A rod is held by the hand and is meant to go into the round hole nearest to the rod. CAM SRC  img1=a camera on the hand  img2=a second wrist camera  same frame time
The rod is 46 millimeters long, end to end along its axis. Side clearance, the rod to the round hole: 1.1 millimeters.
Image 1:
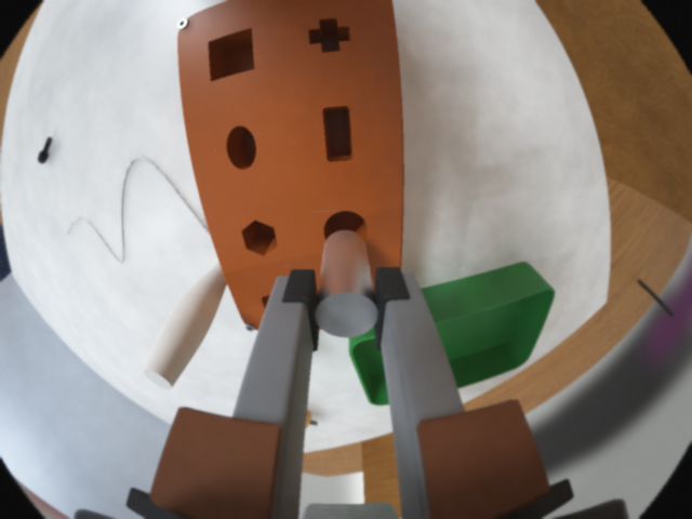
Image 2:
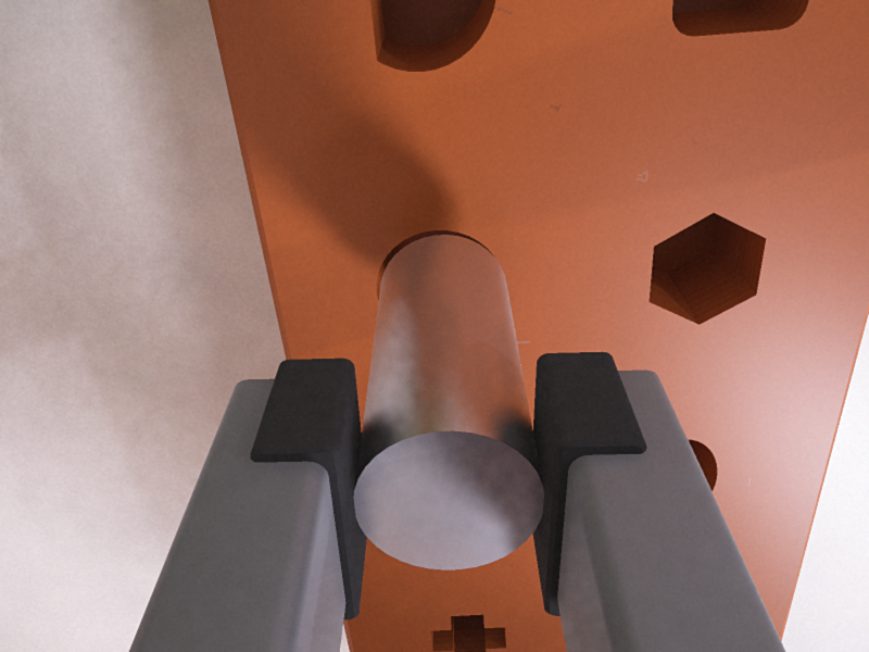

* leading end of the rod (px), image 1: (344, 249)
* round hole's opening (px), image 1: (345, 231)
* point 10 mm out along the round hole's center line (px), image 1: (346, 240)
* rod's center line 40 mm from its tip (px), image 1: (346, 304)
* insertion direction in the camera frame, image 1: [0.00, -0.51, 0.86]
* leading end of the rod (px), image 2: (443, 292)
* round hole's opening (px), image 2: (440, 289)
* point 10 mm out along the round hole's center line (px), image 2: (440, 318)
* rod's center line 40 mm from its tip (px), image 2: (447, 463)
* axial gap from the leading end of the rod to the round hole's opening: 10.3 mm
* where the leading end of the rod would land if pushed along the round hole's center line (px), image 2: (442, 264)
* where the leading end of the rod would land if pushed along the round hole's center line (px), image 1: (344, 240)
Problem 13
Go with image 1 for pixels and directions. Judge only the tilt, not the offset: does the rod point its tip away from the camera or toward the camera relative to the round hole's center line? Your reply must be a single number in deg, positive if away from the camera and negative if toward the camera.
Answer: 1
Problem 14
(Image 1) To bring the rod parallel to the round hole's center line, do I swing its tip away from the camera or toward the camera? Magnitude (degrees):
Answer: toward, 1°
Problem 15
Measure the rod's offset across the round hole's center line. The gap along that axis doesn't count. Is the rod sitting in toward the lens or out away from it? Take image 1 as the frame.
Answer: out
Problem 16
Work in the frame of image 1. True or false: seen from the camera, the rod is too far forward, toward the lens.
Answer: False
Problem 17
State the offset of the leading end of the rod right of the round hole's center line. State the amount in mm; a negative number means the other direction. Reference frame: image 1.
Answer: -0.6
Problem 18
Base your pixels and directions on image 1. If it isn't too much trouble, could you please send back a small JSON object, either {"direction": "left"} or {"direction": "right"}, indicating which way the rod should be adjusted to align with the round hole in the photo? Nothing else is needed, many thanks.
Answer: {"direction": "right"}
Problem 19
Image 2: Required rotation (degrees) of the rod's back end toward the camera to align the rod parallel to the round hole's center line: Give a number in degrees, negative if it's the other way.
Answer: 1
